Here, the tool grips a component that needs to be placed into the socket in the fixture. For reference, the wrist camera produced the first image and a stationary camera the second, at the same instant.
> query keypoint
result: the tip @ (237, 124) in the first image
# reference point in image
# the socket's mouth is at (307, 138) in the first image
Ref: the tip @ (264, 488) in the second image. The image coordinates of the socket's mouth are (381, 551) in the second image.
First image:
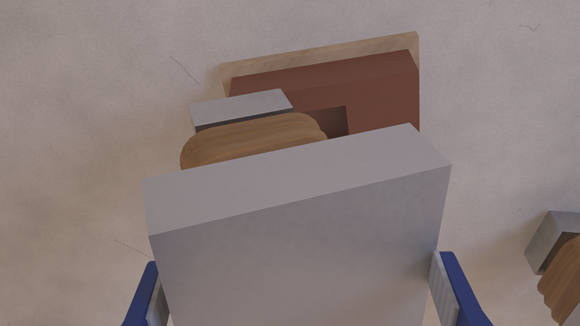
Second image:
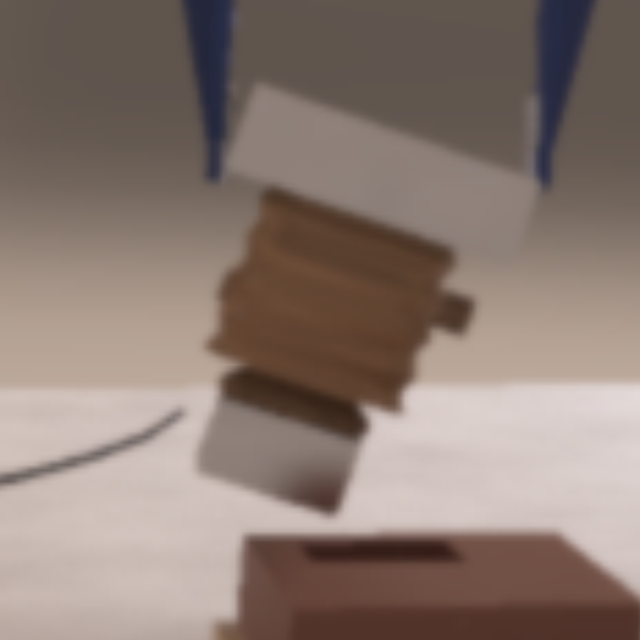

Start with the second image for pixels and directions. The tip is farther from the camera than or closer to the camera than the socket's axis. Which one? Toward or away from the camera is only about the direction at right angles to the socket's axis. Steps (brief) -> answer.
The second image: tip at (264, 488), socket at (381, 551)
The first image: tip at (237, 124), socket at (307, 138)
Let g be the gap along the axis, d the offset away from the second image's camera, and s the offset to the right in the second image
s ≈ -22.5 mm
In the second image it looks 10.8 mm out along the axis: 0.98 g + 0.18 d = 10.8
In the first image it looks -6.1 mm out along the axis: 0.57 g - 0.82 d + 0.07 s = -6.1
Solving: g = 8.9 mm, d = 11.7 mm
So: farther
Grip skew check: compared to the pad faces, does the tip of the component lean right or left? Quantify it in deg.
left, 17 deg
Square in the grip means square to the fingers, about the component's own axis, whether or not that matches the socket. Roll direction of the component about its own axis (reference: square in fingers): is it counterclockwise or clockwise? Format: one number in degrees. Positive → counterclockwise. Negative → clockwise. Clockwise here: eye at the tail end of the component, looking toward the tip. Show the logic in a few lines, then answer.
Across its tip, its midline runs from (196, 466) to (331, 510)
Square in the fingers, that would run from (196, 466) to (331, 510)
So it's rolled about 0°
So: 0
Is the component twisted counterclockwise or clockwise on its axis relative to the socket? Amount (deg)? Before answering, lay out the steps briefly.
Across its tip, its midline runs from (196, 466) to (331, 510)
Matched to the socket, that would run from (197, 467) to (330, 508)
So it's rolled about 8° clockwise
So: clockwise, 8 deg
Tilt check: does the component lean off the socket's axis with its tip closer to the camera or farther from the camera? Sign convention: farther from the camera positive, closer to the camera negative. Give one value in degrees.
-2
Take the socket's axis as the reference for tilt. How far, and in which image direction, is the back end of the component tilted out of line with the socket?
16° to the right
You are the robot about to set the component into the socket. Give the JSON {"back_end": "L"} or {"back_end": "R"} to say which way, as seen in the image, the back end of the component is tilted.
{"back_end": "R"}
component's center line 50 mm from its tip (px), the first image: (284, 227)
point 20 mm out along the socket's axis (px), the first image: (310, 174)
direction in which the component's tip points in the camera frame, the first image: [-0.30, -0.55, 0.78]
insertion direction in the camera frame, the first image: [-0.02, -0.61, 0.79]
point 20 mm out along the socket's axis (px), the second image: (388, 440)
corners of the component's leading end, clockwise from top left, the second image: (197, 459), (330, 503), (333, 517), (195, 473)
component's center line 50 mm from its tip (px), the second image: (357, 231)
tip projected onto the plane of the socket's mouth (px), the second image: (260, 537)
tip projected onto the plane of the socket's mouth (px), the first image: (239, 109)
